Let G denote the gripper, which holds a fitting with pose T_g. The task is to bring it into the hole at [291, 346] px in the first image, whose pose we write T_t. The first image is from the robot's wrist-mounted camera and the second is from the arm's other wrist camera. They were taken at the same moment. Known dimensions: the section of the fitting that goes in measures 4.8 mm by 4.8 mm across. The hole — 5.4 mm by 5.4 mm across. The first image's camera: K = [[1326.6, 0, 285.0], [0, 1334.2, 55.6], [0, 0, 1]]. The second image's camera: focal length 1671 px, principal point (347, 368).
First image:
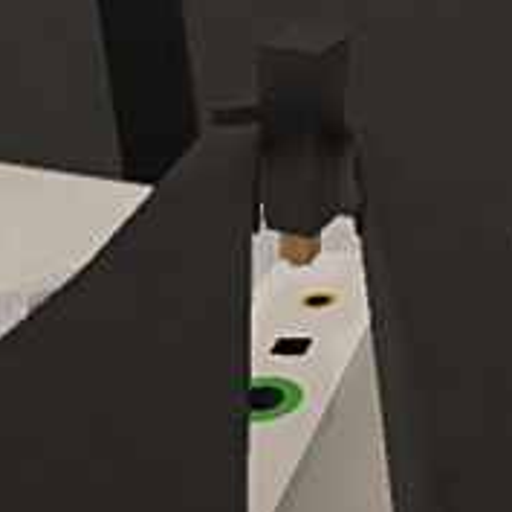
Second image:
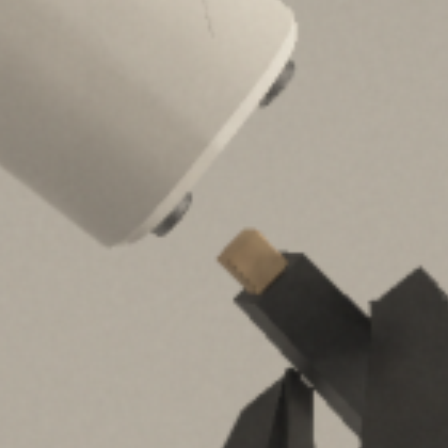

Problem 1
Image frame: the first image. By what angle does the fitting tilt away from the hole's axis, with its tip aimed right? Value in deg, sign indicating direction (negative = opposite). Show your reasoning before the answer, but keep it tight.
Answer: Tip at (300, 255)
30 mm back along its center line: (303, 55)
If it were straight, that would be at (276, 54)
The difference has a component of 26.8 px right
At about 7.27 px/mm, that's 26.8 / 7.27 = 3.7 mm
Its rear end leans asin(3.7 / 30) = 7° that way, so its tip points left
Answer: -7
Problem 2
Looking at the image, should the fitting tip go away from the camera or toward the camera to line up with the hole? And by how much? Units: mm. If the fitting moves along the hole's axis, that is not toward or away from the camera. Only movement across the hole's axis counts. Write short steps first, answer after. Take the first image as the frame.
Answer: The first image: tip at (300, 255), hole at (291, 346)
The second image: tip at (235, 244), hole at (134, 108)
Let g be the gap along the axis, d the offset away from the first image's camera, and s the offset to the right in the first image
s ≈ 2.9 mm
In the first image it looks 12.4 mm out along the axis: 0.89 g + 0.46 d = 12.4
In the second image it looks 17.1 mm out along the axis: 0.99 g - 0.13 d - 0.04 s = 17.1
Solving: g = 16.7 mm, d = -5.3 mm
Answer: 5.3 mm away
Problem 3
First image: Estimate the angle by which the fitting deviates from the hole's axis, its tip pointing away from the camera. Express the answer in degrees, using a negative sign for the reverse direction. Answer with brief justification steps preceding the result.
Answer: If it were straight, the fitting would be seen about 66° from end-on
It's seen about 65° from end-on
Its rear end leans 66 - 65 = 1° toward the camera, so its tip points away from the camera
Answer: 1
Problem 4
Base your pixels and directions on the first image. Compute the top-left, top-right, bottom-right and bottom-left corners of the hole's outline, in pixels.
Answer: (279, 337), (313, 338), (303, 356), (268, 354)
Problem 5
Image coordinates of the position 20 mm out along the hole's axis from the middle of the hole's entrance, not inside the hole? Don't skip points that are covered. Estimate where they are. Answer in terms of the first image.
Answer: (276, 222)
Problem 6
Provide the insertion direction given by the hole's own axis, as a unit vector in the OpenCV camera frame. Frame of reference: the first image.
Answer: [0.11, 0.96, 0.26]
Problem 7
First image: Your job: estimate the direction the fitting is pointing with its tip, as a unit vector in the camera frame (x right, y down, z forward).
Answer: [-0.01, 0.96, 0.29]
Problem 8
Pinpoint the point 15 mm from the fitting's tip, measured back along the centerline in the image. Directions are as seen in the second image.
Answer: (328, 340)
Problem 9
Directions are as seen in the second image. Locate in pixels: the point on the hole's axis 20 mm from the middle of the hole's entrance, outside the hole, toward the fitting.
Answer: (278, 225)
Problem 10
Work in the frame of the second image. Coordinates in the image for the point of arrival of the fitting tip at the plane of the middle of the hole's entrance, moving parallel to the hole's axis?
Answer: (112, 145)
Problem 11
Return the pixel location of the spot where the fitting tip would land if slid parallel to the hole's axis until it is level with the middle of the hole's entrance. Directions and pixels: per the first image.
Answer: (312, 360)
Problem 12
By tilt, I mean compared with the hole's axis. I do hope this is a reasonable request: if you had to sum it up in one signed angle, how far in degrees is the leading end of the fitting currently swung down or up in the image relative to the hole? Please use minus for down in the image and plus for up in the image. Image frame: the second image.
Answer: +7°
